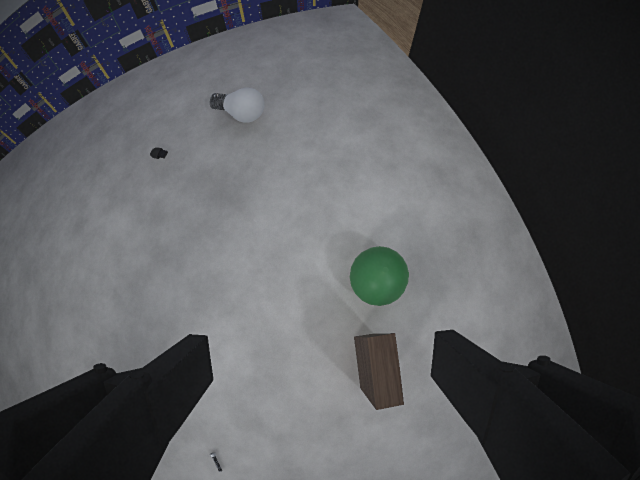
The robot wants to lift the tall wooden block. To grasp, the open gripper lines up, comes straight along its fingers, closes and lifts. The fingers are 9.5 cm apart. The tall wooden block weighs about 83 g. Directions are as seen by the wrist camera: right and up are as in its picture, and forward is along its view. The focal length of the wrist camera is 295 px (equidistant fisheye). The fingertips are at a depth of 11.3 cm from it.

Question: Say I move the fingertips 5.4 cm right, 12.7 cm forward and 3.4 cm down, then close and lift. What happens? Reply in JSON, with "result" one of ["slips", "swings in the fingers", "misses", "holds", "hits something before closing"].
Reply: {"result": "holds"}

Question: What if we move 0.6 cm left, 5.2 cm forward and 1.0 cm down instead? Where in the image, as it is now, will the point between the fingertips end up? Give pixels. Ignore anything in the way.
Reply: (311, 341)

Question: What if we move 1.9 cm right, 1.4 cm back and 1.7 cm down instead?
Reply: (371, 412)

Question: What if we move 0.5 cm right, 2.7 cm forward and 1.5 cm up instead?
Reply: (332, 311)

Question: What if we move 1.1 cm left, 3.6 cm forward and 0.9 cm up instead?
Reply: (301, 319)

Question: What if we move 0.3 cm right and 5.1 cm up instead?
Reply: (330, 237)

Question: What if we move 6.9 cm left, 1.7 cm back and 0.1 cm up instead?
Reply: (148, 364)

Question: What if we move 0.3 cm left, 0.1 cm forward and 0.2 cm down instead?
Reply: (314, 365)

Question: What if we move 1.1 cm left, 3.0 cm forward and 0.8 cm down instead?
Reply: (300, 353)
